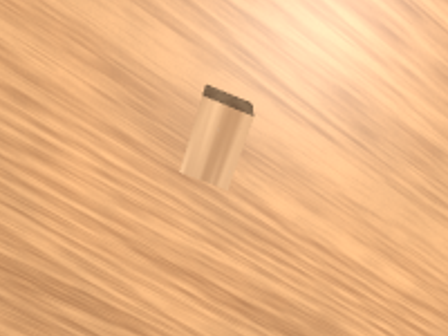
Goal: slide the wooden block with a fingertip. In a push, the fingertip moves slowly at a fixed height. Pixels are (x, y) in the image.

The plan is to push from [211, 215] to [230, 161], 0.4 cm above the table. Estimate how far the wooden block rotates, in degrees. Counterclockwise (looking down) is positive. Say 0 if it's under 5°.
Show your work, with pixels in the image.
In the image, it goes mostly up.
The center of mass is at [216, 136]. Projected to the push's height, it's at [217, 130].
The push's line passes right of the center of mass.
Pushing up, right of the center of mass, turns it counterclockwise.
Answer: 19
